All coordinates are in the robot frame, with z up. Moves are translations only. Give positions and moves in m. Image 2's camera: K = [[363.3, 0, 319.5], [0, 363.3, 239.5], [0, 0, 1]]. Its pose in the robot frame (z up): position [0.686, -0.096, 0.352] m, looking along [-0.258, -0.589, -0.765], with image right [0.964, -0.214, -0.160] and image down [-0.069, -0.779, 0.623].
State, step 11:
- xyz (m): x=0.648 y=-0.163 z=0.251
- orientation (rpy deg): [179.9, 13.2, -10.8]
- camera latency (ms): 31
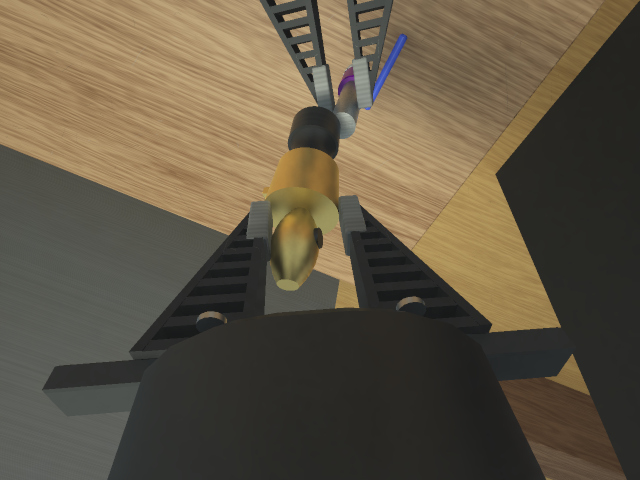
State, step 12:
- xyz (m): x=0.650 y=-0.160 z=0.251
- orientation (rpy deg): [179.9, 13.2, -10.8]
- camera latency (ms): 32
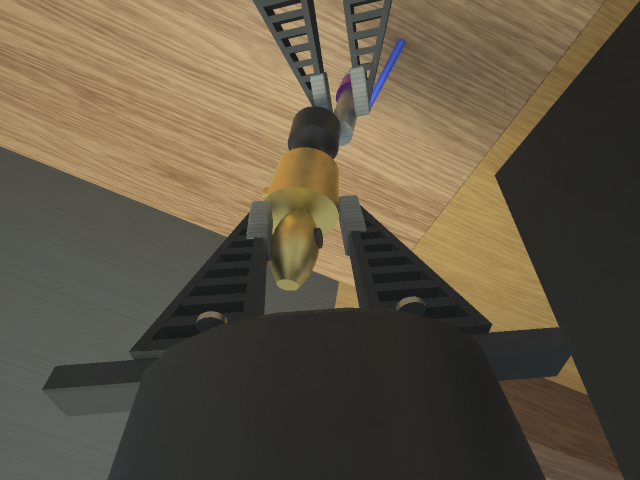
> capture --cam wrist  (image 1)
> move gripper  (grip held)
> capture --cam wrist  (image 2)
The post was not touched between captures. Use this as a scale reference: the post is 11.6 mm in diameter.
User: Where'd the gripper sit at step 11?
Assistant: x=0.648 y=-0.163 z=0.251
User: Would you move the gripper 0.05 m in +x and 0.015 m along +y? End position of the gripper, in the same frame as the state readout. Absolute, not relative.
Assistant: x=0.700 y=-0.145 z=0.251
